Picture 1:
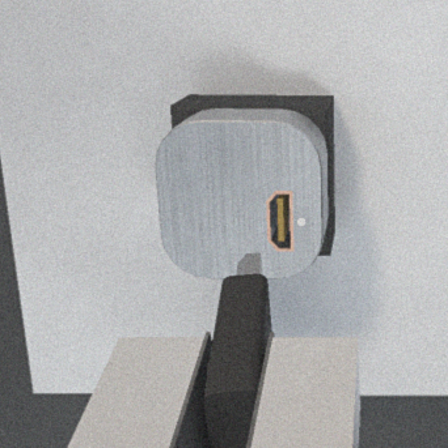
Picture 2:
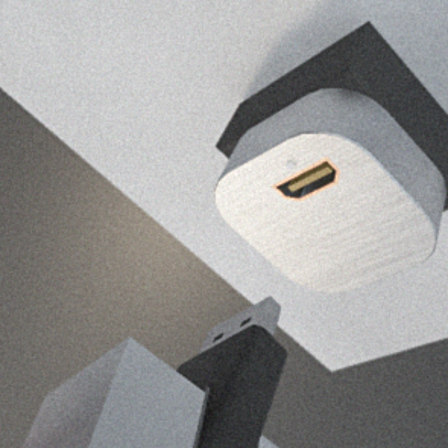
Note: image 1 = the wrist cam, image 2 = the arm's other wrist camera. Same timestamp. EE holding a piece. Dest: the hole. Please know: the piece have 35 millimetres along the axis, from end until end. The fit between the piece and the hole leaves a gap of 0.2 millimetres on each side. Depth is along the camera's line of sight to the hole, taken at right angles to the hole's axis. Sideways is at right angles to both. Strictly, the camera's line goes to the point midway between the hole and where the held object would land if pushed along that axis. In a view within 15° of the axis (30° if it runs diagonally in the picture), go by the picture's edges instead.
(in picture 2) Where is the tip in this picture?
(248,321)
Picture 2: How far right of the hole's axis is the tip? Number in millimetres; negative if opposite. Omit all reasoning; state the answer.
-0.5
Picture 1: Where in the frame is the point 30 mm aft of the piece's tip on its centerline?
(239,409)
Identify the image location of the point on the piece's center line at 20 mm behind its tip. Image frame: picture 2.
(208,415)
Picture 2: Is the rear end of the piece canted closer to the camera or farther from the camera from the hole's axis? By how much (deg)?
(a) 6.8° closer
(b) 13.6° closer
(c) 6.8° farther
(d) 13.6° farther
b
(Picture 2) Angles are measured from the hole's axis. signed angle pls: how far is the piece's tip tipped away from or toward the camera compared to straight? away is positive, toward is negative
+13.6°
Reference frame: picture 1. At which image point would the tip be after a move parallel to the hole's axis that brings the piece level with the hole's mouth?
(280,217)
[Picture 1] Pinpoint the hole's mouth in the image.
(280,221)
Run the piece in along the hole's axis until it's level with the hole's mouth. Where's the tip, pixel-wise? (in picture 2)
(305,183)
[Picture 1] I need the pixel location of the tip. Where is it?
(251,282)
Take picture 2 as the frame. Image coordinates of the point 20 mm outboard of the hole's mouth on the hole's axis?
(278,257)
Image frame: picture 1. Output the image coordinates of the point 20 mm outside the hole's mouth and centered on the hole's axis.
(265,256)
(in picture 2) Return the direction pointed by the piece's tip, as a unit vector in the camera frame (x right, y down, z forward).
[0.15, -0.46, 0.87]
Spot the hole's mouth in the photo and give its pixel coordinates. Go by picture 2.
(308,182)
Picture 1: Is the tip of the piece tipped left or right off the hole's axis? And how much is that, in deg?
left, 11.4°
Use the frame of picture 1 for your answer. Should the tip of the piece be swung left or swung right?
It should be swung right.
